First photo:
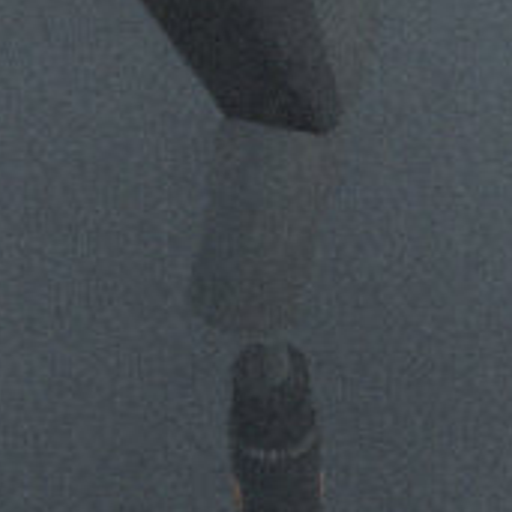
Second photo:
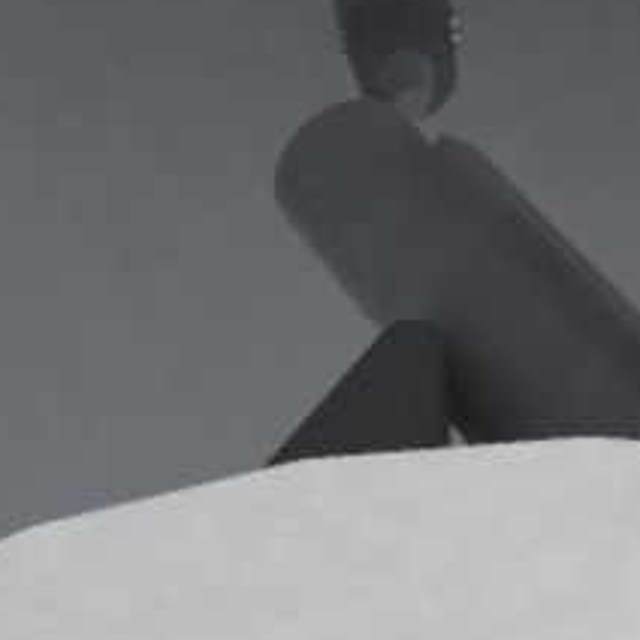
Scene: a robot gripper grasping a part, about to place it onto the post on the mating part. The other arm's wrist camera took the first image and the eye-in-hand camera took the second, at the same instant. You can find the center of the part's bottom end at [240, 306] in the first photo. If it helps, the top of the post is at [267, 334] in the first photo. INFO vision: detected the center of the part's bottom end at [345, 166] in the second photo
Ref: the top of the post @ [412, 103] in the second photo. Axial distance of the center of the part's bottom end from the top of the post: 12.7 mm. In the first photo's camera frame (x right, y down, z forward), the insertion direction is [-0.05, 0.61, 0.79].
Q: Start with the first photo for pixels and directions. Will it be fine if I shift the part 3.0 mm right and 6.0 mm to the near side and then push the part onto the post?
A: Not yet. That move goes the wrong way. Swing the part's back end 15.8 degrees left and 16.7 degrees to the near side, pivoting on its leading end. Shift the part 3.0 mm right and 6.0 mm to the far side. Then push it straight on.

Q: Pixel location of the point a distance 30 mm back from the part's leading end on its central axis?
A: [299, 82]

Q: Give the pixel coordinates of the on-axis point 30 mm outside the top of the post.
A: [257, 166]

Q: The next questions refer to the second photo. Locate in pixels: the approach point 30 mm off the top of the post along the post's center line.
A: [441, 255]

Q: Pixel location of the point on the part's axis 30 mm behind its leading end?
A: [513, 357]

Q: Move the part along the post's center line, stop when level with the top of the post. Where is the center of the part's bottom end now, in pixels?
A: [339, 107]

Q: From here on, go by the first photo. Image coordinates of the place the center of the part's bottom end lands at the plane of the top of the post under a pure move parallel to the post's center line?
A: [246, 373]

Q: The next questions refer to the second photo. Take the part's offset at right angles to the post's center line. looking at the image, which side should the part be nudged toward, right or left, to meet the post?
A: right

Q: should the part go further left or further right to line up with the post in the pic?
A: further right
